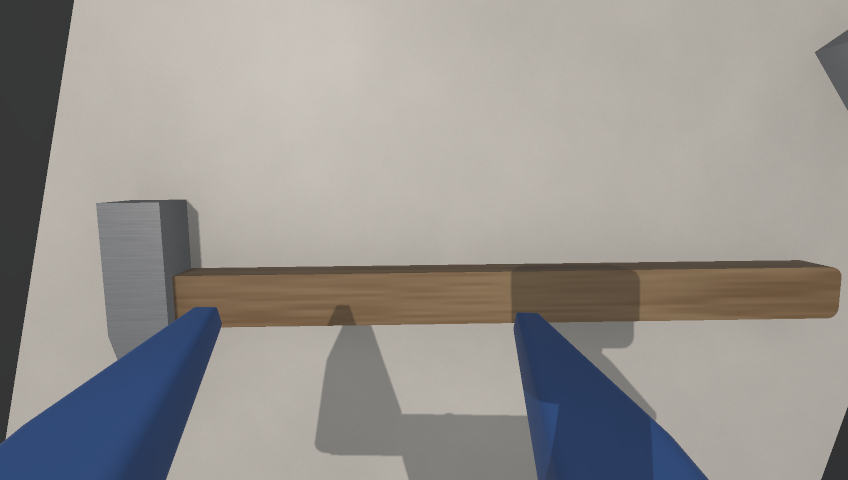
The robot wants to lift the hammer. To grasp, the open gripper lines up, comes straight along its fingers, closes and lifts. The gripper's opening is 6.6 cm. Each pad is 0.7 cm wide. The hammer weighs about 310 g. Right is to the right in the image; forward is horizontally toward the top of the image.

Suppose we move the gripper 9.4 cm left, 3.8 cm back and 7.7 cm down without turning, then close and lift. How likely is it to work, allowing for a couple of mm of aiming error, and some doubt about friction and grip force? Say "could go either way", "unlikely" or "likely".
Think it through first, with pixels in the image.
Open fingertips: (51, 358) and (227, 361)
Their height above the table: 1.7 cm
Way in: clear.
The fingers overlap it by 0.8 cm from their tips.
Width at the pads: 1.6 cm
Once gripped, the pads press on it about 15° from head-on.
Weight: about 310 g
Center of mass: (209, 291)
The pads can hold that.
Answer: likely

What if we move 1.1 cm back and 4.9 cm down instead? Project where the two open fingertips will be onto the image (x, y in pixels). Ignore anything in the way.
(278, 309) and (485, 313)
